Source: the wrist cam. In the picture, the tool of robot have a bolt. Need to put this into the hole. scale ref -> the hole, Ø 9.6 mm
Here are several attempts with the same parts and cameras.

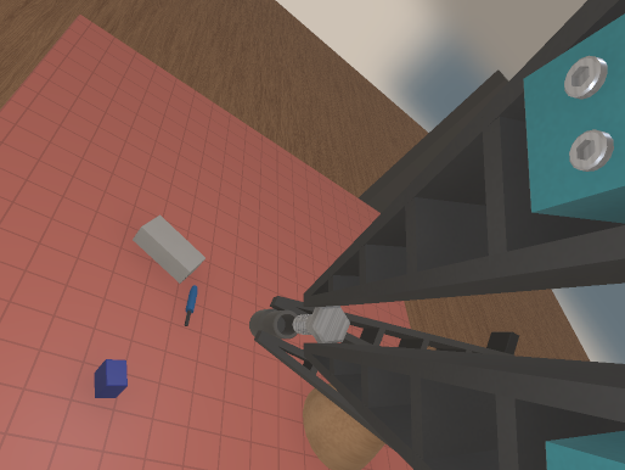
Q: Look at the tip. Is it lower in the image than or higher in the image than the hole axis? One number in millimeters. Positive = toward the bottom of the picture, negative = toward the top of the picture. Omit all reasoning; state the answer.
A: 0.0

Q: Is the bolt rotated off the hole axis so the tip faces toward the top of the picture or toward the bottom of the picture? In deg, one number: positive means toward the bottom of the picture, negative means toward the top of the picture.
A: 0

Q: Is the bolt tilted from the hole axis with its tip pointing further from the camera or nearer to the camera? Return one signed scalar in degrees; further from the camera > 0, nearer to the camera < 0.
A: 0

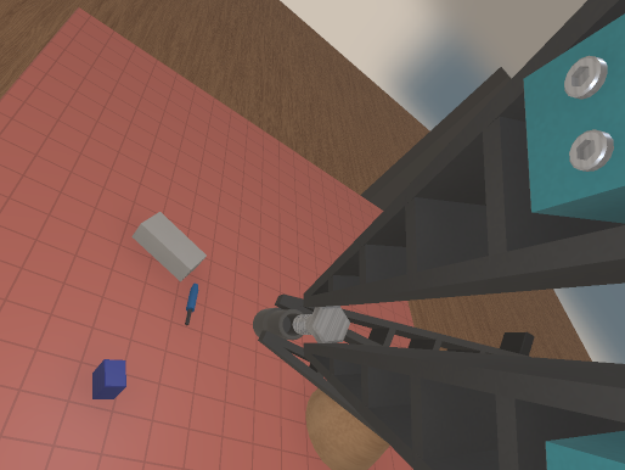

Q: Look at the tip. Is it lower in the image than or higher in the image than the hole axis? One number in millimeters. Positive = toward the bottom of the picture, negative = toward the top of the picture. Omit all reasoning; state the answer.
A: 0.0

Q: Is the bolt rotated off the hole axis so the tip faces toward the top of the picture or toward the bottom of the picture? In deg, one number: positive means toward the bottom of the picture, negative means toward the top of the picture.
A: 0

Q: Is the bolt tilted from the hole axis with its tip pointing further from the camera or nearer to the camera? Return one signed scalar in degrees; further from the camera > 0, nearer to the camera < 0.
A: 0

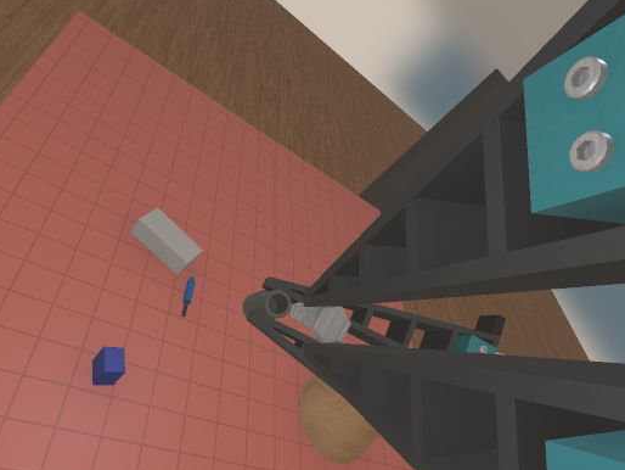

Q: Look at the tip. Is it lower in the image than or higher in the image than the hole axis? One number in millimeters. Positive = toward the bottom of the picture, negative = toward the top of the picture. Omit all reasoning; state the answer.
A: 4.4

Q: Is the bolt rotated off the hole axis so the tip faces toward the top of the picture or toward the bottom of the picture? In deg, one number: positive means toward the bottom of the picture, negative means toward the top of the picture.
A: -11

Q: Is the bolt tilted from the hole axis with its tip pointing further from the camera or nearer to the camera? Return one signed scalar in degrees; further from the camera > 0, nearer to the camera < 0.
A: -2

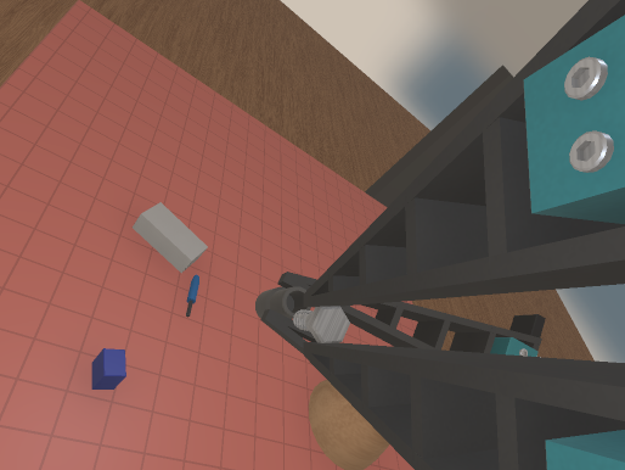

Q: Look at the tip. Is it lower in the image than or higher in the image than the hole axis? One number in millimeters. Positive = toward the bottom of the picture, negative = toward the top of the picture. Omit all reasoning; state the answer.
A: 7.1

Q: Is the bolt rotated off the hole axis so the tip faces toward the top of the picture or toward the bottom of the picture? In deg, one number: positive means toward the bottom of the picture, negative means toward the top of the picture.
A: -4

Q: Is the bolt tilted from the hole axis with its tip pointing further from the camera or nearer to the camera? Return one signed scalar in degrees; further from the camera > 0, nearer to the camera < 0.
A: 1

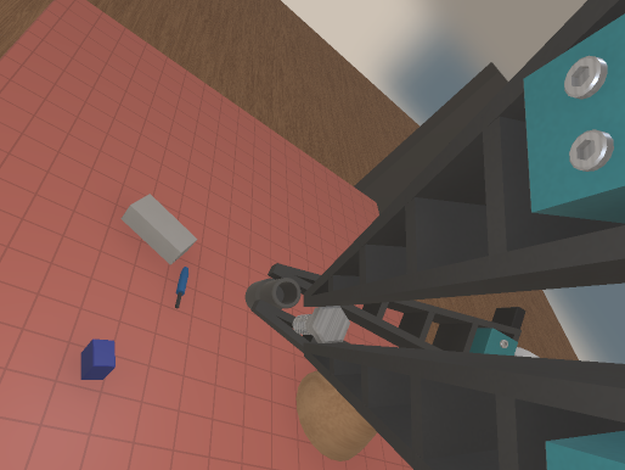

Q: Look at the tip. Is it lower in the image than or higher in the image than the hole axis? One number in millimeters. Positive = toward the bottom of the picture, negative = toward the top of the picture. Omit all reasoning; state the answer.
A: 13.3

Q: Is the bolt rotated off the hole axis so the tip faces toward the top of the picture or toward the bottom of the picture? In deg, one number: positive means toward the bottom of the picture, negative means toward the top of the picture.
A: 1

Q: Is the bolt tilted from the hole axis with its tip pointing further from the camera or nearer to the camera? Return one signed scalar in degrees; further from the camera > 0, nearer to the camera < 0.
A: 1

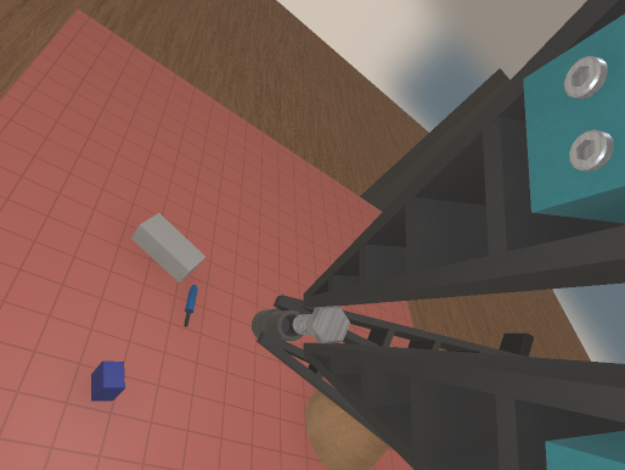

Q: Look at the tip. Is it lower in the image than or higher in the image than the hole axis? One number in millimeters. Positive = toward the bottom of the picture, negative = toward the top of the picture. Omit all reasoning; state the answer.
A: -0.4

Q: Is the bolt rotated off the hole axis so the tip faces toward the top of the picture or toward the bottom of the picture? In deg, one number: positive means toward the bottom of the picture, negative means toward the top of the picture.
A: 0

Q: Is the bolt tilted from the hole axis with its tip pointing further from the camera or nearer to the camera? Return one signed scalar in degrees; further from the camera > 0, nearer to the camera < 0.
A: 0

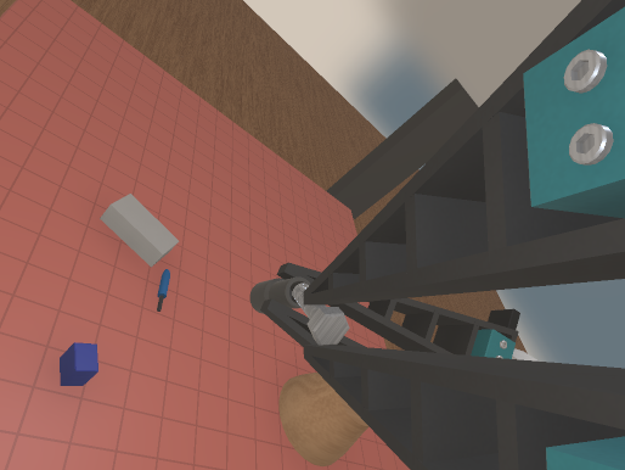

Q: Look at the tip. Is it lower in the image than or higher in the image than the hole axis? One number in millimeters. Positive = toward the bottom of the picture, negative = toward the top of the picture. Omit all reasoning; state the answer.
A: -0.3

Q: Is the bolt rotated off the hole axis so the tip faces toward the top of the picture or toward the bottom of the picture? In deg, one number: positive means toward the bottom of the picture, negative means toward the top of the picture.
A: -29

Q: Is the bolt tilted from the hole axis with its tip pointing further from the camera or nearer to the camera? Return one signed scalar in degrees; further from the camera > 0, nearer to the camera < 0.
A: 8

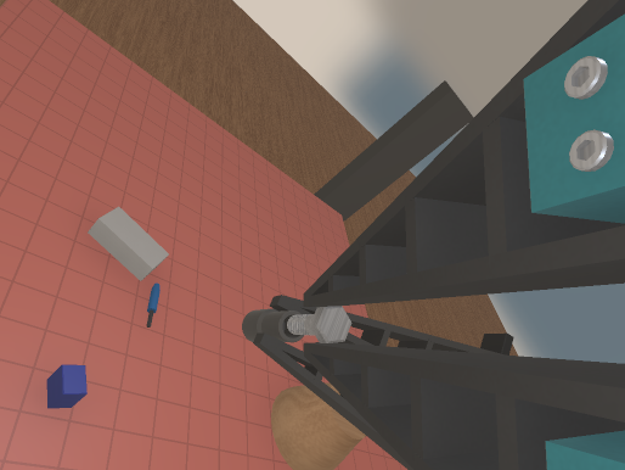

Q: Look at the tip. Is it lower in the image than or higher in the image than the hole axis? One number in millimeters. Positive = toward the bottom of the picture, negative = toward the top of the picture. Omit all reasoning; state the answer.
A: -0.7

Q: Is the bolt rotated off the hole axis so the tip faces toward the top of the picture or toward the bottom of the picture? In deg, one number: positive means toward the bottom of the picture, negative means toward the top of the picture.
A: 0

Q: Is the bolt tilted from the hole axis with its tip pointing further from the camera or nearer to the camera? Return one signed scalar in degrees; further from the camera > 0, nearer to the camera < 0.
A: 0
